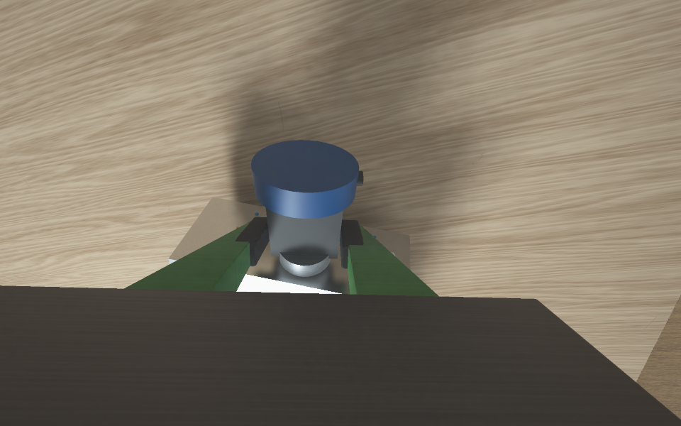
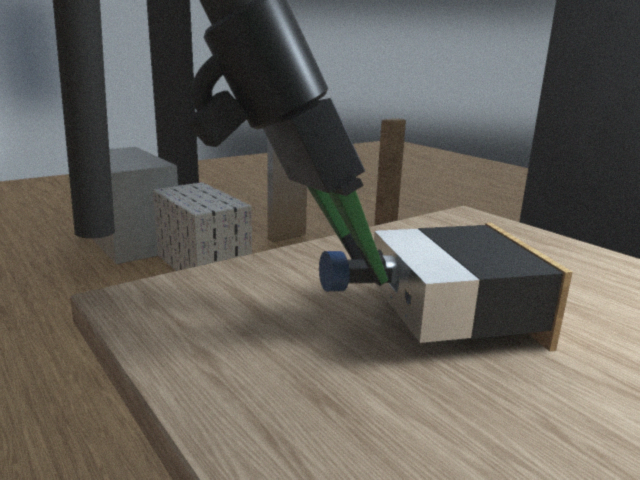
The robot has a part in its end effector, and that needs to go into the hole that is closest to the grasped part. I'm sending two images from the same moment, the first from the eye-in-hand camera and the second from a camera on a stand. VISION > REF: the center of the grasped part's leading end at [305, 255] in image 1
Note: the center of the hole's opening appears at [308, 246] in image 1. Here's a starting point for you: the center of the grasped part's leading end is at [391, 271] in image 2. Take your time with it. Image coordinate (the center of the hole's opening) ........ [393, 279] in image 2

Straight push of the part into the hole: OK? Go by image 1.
Not yet. Swing the part's tail end 3° right and 4° farther from the camera, pivoting on its tip. Turn it 9° clockwise, as seen from its tail end. Shift the part 1 mm right and 7 mm farther from the camera. Then guide it straight in.
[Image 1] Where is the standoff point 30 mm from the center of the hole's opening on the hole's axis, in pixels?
[313, 200]
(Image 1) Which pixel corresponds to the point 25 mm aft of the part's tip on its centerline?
[305, 220]
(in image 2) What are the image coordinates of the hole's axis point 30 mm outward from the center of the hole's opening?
[356, 282]
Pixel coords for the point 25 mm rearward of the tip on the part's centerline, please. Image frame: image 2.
[362, 271]
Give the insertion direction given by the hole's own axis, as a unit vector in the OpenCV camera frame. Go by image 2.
[0.97, -0.05, 0.22]
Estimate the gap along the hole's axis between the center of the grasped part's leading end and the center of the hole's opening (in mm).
2
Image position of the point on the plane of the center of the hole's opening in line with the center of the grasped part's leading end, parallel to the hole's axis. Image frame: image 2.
[393, 270]
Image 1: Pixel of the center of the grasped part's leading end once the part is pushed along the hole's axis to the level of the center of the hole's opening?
[305, 258]
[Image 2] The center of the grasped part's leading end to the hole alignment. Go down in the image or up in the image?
down
